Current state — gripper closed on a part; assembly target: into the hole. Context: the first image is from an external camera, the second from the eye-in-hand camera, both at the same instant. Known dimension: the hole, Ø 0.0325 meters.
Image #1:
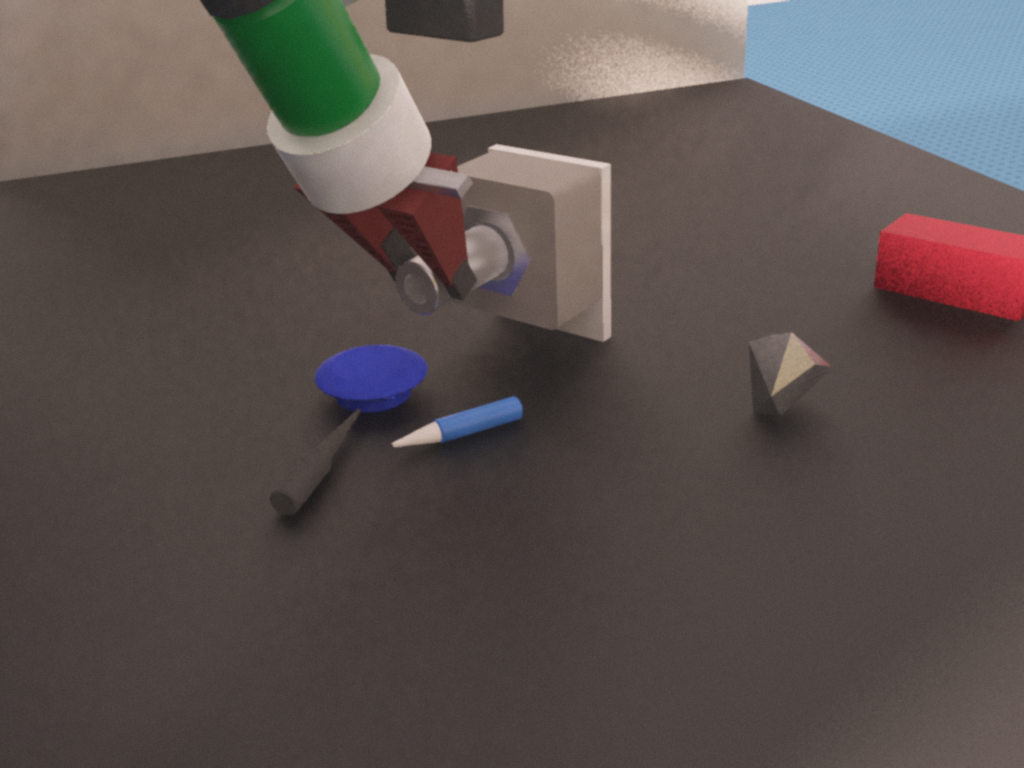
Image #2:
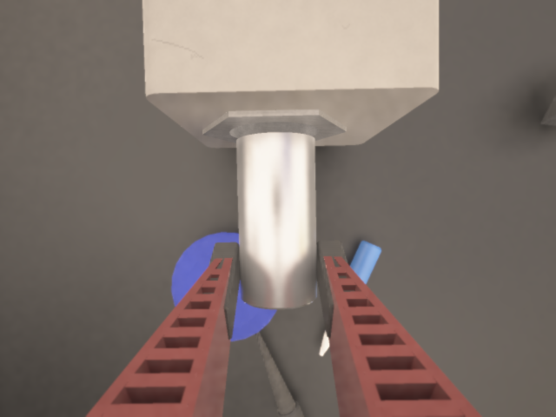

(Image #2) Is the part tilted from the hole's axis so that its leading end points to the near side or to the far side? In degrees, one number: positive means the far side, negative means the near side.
0

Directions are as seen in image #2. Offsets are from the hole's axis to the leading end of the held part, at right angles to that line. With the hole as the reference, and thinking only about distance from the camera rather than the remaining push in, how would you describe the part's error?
Closer to the camera than the target

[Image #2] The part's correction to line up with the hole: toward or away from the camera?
Away
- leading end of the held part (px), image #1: (486, 251)
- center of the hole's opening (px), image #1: (489, 251)
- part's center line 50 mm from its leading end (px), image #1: (425, 284)
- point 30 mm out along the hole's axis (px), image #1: (454, 270)
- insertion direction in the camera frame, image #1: [0.60, -0.41, 0.69]
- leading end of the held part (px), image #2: (275, 140)
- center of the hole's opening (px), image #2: (274, 133)
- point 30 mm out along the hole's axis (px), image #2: (275, 215)
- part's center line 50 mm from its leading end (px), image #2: (278, 277)
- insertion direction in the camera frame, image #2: [-0.02, -1.00, -0.04]
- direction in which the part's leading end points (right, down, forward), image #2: [-0.02, -1.00, -0.04]
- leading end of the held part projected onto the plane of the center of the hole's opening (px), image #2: (275, 132)
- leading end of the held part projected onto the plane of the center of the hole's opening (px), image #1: (490, 249)
